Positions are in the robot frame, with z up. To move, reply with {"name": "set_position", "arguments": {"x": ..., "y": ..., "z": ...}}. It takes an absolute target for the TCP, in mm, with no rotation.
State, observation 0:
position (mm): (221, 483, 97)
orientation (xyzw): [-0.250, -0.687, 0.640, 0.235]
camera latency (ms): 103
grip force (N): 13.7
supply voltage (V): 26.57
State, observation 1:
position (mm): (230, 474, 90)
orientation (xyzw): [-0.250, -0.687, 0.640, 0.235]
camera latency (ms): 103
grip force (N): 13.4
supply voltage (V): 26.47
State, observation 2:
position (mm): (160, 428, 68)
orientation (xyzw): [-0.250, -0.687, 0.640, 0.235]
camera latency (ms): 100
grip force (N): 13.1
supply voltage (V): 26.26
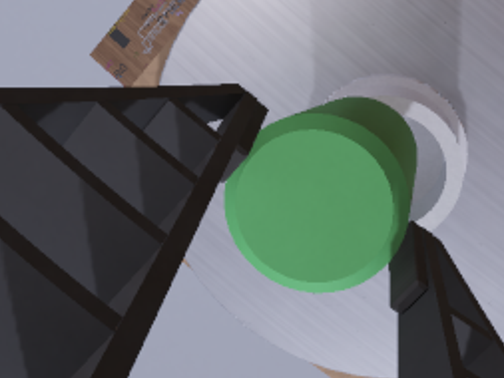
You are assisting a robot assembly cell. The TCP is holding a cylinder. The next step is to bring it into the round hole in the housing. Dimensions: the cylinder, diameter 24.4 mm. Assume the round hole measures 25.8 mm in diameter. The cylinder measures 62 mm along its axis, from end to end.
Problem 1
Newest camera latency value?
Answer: 100 ms
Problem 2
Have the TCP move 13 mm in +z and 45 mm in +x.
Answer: {"name": "set_position", "arguments": {"x": 205, "y": 428, "z": 81}}
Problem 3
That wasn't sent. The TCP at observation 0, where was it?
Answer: (221, 483, 97)
